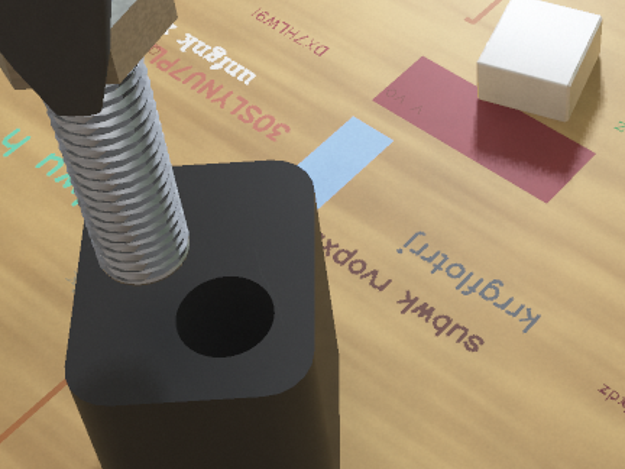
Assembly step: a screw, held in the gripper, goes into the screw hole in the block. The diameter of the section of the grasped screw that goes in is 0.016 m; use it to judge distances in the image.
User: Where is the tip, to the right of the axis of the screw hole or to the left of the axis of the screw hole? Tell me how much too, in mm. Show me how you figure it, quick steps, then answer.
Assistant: Tip at (144, 250), screw hole at (225, 316)
Gap along the axis ≈ 11.4 mm
Pushed straight in, it lands at (156, 290)
Its miss has a component of 59.1 px to the left
Scale that way ≈ 5.84 px/mm
Offset = 59.1 / 5.84 = 10.1 mm
=> 10.1 mm left
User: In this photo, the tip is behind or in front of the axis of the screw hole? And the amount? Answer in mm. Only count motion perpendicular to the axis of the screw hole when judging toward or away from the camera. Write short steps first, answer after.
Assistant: Tip at (144, 250), screw hole at (225, 316)
Gap along the axis ≈ 11.4 mm
Pushed straight in, it lands at (156, 290)
Its miss has a component of 43.2 px away from the viewer
Scale that way ≈ 4.58 px/mm
Offset = 43.2 / 4.58 = 9.4 mm
=> 9.4 mm behind
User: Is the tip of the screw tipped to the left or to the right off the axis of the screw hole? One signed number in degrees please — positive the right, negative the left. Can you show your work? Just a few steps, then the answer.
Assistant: Tip at (144, 250)
30 mm back along its center line: (109, 131)
If it were straight, that would be at (109, 131)
The difference has a component of 0.0 px to the right
At about 6.62 px/mm, that's 0.0 / 6.62 = 0.0 mm
Its tail end leans asin(0.0 / 30) = 0° that way
=> 0
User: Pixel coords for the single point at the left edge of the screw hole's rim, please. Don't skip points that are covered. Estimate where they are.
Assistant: (176, 329)
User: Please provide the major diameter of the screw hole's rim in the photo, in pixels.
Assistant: 100
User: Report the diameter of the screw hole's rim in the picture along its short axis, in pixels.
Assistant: 79
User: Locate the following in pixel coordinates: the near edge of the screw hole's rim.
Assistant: (236, 355)
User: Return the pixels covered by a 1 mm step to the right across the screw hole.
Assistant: 5.9
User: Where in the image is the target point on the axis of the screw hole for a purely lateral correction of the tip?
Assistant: (215, 276)
